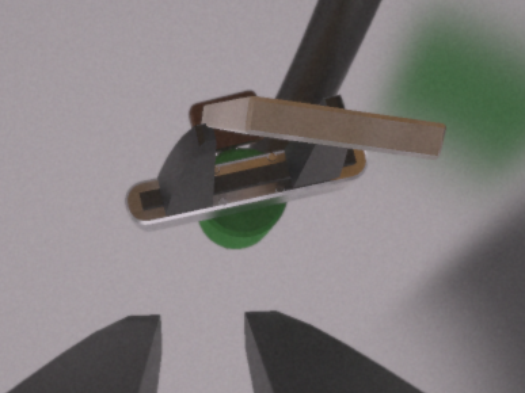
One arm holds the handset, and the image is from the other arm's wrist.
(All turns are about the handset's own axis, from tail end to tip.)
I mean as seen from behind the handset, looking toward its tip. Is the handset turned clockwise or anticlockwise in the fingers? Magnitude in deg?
anticlockwise, 19.3°
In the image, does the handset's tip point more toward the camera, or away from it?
toward
